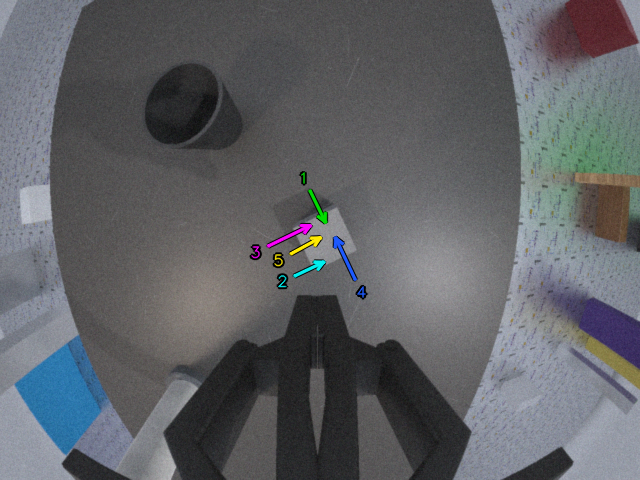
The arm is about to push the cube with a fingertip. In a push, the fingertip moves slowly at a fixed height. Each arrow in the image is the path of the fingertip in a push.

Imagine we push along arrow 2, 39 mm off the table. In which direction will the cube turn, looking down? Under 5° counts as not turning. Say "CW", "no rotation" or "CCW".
CCW
